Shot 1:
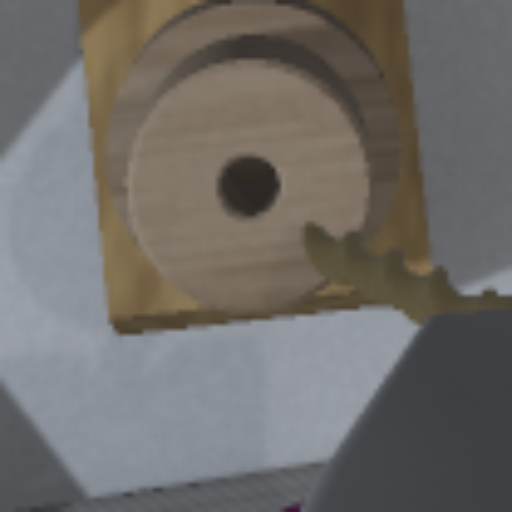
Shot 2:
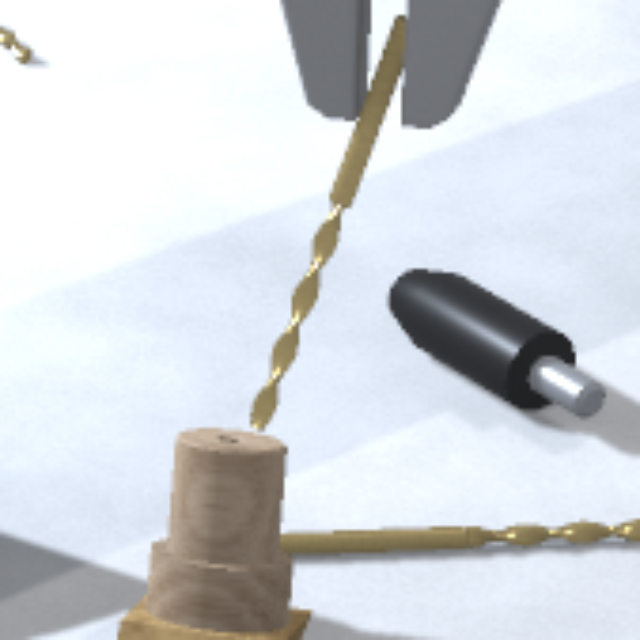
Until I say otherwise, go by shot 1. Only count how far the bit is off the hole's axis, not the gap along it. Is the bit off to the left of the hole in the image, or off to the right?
It's off to the right.

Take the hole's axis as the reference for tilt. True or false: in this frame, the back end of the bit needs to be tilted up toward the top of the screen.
False

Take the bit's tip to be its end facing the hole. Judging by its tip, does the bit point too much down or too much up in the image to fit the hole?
down

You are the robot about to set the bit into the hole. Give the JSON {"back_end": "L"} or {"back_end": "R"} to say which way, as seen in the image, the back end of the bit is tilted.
{"back_end": "R"}

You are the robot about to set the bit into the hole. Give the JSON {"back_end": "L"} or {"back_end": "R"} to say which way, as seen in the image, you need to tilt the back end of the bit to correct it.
{"back_end": "L"}

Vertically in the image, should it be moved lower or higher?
Higher

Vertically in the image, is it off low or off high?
Low
